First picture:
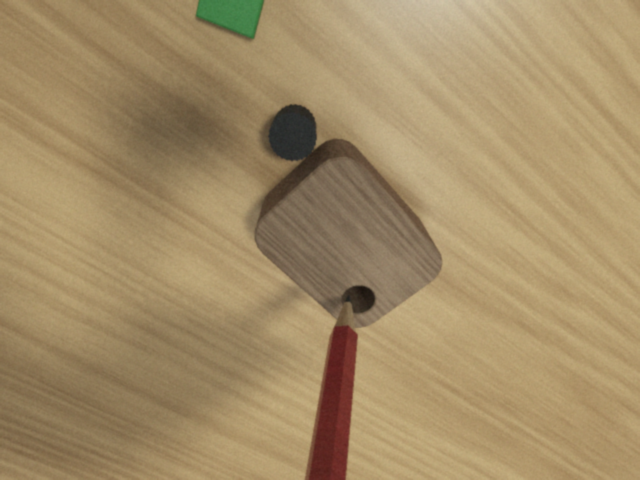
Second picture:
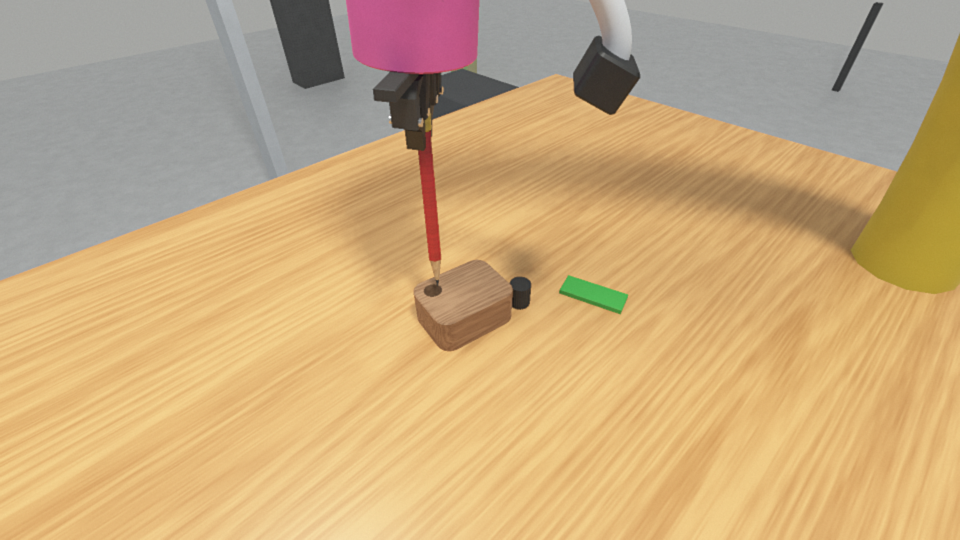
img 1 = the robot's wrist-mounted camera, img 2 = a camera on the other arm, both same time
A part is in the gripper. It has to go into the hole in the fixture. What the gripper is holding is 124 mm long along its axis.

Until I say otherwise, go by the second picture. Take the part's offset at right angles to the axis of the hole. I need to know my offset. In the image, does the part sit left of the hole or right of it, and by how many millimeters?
Right of it, 4 mm
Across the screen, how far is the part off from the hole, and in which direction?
4 mm to the right
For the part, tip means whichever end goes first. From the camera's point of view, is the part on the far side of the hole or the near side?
The far side
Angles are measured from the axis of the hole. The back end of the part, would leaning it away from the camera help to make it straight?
No
